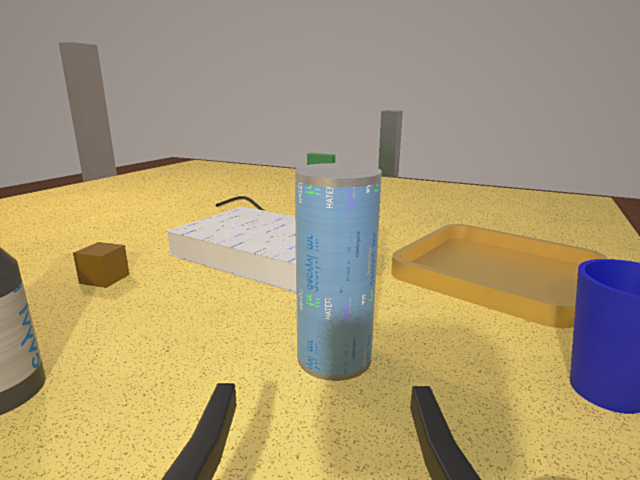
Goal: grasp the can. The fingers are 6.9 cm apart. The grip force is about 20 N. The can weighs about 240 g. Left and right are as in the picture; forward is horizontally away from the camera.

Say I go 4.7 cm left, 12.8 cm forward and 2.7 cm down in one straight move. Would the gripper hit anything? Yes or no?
Yes
